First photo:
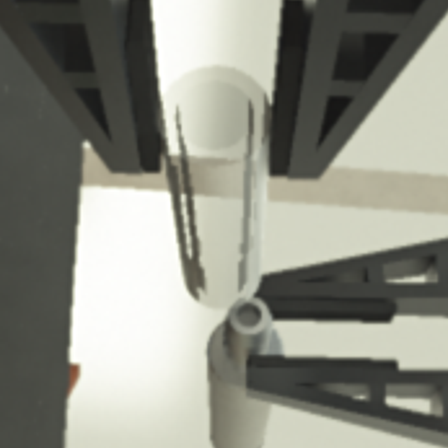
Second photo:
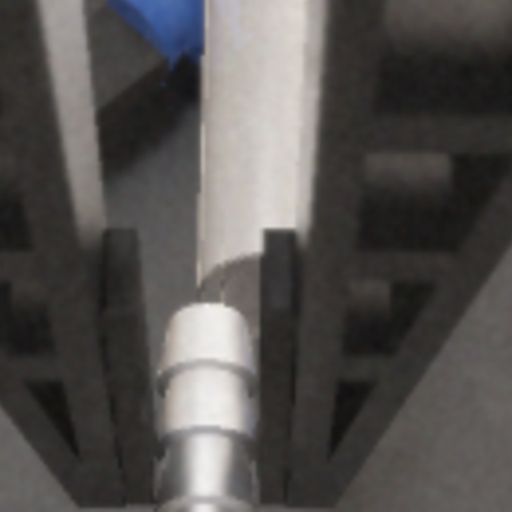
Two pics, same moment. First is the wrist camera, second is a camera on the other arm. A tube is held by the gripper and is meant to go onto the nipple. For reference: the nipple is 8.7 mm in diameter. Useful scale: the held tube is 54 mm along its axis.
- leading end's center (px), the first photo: (221, 272)
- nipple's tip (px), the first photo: (248, 315)
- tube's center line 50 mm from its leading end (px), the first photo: (215, 131)
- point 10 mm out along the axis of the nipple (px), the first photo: (250, 297)
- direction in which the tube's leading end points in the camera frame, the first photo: [0.02, 0.35, 0.93]
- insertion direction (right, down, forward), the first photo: [0.01, 0.34, 0.94]
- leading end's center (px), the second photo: (269, 299)
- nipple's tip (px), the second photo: (207, 326)
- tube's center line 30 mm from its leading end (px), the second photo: (271, 43)
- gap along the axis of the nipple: 6.1 mm
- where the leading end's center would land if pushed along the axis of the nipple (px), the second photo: (270, 357)
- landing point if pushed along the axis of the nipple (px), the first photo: (221, 283)
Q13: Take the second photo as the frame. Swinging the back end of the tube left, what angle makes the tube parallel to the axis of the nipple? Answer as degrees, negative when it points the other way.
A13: 1
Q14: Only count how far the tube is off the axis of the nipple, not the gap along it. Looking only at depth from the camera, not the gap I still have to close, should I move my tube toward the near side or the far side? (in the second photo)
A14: Toward the near side.
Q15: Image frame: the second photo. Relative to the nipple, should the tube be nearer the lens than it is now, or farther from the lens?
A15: Nearer
